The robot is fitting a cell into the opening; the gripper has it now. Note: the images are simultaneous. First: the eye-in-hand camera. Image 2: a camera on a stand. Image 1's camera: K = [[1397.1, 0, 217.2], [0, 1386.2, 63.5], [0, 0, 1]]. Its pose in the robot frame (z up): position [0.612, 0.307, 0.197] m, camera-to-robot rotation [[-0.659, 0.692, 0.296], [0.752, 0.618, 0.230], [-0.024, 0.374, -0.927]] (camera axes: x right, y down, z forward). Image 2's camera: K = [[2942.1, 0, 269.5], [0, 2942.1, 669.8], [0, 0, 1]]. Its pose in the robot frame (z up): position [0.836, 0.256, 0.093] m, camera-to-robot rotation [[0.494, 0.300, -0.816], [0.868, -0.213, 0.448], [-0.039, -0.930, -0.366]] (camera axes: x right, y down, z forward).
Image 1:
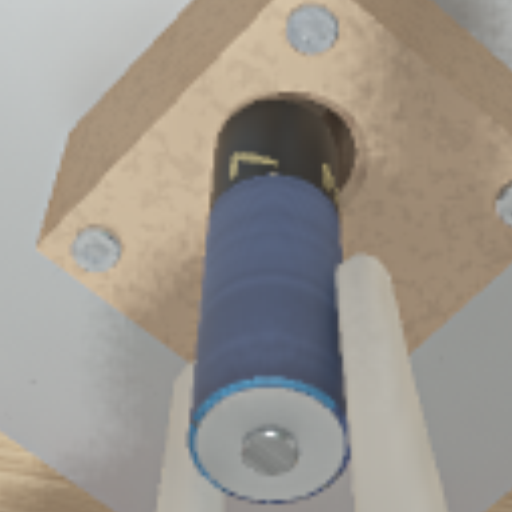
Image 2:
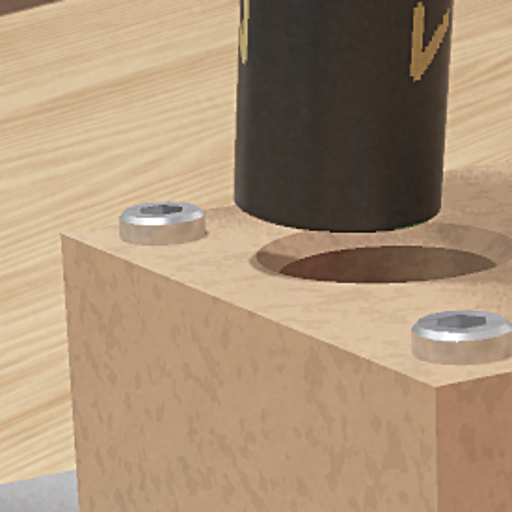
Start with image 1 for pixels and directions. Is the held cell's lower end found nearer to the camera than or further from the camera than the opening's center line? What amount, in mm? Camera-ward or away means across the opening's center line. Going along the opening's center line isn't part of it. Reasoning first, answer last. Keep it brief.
Image 1: tip at (275, 151), opening at (293, 160)
Image 2: tip at (336, 207), opening at (387, 251)
Let g be the gap along the axis, d the offset away from image 1's camera, and s the offset to the right in image 1
s ≈ -2.1 mm
In image 1 it looks -1.2 mm out along the axis: 0.44 g + 0.9 d + 0.01 s = -1.2
In image 2 it looks 3.1 mm out along the axis: 0.97 g - 0.06 d + 0.23 s = 3.1
Solving: g = 3.5 mm, d = -3.0 mm
So: 3.0 mm nearer
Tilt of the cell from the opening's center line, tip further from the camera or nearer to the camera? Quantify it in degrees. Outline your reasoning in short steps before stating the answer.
Tip at (275, 151)
50 mm back along its center line: (270, 445)
If it were straight, that would be at (283, 404)
The difference has a component of 42.0 px further from the camera
At about 9.65 px/mm, that's 42.0 / 9.65 = 4.4 mm
Its tail end leans asin(4.4 / 50) = 5° that way, so its tip points nearer to the camera
So: 5° nearer
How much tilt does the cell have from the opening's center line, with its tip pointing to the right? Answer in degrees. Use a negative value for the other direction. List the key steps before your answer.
Tip at (275, 151)
50 mm back along its center line: (270, 445)
If it were straight, that would be at (283, 404)
The difference has a component of 15.8 px to the left
At about 11.72 px/mm, that's 15.8 / 11.72 = 1.3 mm
Its tail end leans asin(1.3 / 50) = 1° that way, so its tip points to the right
So: 1
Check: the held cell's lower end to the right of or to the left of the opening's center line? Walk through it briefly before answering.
Tip at (275, 151), opening at (293, 160)
Gap along the axis ≈ 3.5 mm
Pushed straight in, it lands at (274, 138)
Its miss has a component of 17.3 px to the left
Scale that way ≈ 8.3 px/mm
Offset = 17.3 / 8.3 = 2.1 mm
So: Left
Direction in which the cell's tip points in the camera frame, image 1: [0.05, -0.45, 0.89]
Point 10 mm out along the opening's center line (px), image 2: (383, 107)
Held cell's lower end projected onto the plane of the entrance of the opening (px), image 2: (338, 257)
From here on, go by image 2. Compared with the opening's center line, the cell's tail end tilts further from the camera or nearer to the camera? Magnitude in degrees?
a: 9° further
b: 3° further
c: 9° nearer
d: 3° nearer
d
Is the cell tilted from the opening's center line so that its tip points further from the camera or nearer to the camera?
Further
